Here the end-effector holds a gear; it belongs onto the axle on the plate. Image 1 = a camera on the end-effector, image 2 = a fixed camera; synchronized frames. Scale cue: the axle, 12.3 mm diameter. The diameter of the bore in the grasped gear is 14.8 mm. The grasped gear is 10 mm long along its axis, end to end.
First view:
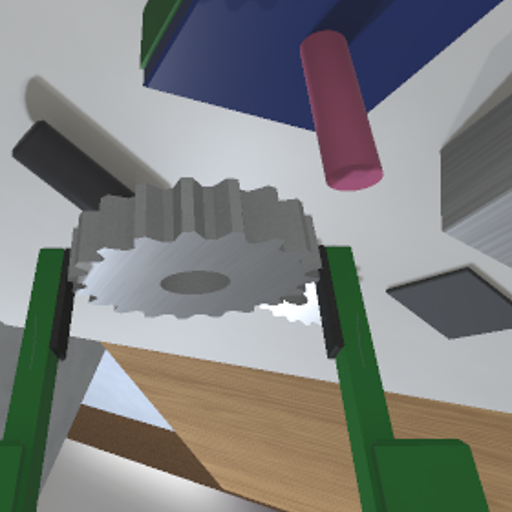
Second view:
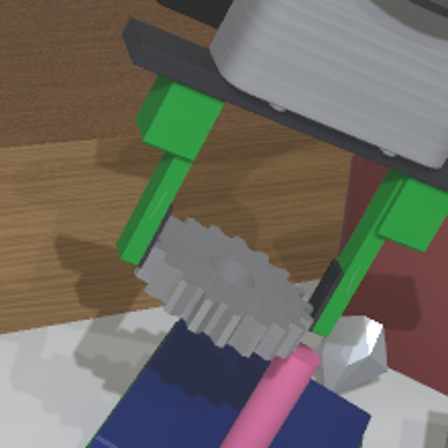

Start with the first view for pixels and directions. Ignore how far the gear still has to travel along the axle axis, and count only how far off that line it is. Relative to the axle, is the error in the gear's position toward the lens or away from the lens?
Away from the lens
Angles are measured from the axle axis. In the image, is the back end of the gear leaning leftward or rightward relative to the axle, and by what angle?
Rightward, 2°
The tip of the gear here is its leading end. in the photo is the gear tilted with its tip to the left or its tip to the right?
left
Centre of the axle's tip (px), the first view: [354, 178]
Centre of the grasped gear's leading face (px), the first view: [193, 235]
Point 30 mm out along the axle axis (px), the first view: [389, 323]
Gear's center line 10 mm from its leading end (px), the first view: [195, 281]
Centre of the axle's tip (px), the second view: [302, 352]
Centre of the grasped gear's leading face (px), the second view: [214, 301]
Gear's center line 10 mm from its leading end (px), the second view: [231, 273]
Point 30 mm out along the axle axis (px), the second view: [353, 269]
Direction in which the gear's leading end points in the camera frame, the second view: [-0.46, 0.78, 0.42]
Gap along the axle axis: 9.1 mm
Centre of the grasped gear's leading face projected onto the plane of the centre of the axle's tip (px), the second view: [199, 327]
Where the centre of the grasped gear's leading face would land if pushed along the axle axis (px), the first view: [192, 198]
